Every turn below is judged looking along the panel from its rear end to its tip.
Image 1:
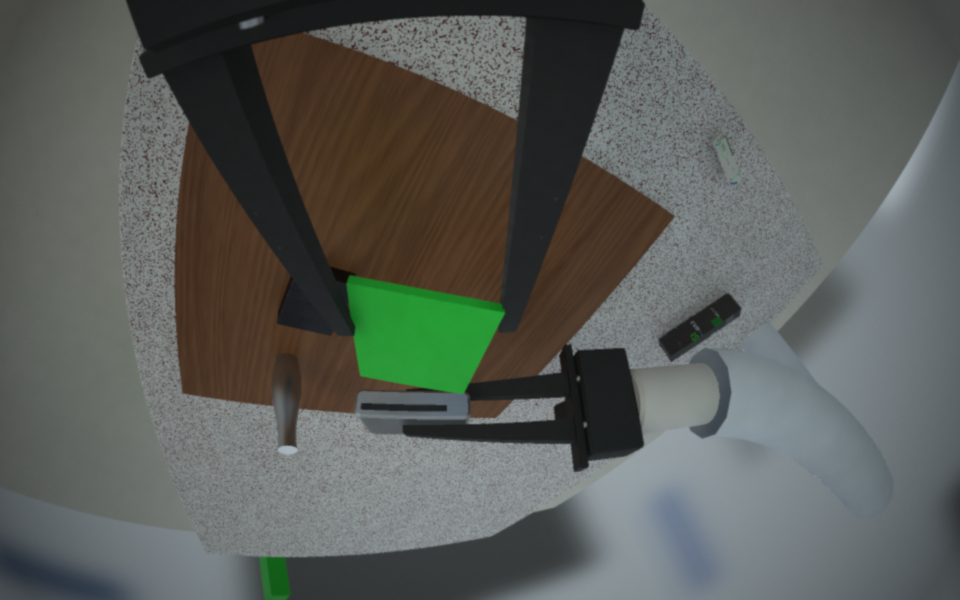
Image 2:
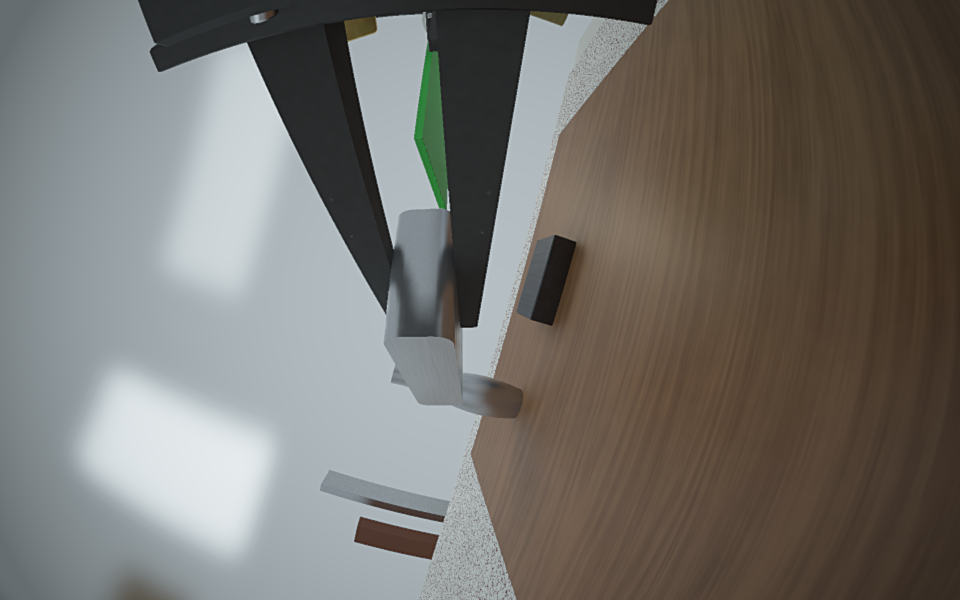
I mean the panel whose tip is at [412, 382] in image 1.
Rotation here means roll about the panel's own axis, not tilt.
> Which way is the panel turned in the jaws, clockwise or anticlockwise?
Clockwise
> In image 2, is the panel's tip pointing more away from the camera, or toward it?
Toward
